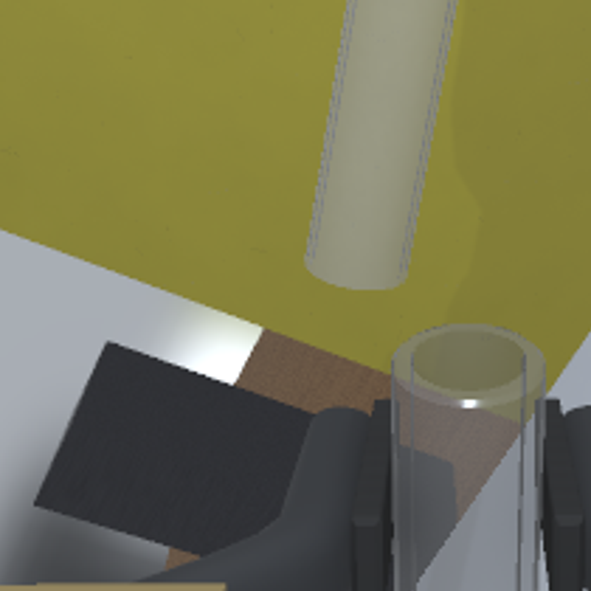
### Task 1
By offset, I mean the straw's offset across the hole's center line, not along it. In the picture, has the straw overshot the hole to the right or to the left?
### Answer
It has overshot to the left.
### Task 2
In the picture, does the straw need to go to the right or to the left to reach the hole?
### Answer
It needs to go to the right.
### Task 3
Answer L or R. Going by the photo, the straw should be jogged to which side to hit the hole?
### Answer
R
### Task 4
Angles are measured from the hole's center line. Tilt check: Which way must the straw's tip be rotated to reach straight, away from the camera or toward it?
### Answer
The tip must be rotated 2.8° away from the camera.
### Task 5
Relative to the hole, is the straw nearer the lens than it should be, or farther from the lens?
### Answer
Farther
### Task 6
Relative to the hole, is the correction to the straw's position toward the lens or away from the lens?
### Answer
Toward the lens
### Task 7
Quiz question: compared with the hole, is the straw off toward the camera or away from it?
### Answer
Away from it
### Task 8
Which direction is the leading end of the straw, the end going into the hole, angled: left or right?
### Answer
left
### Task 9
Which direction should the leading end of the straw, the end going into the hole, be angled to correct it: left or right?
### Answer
right
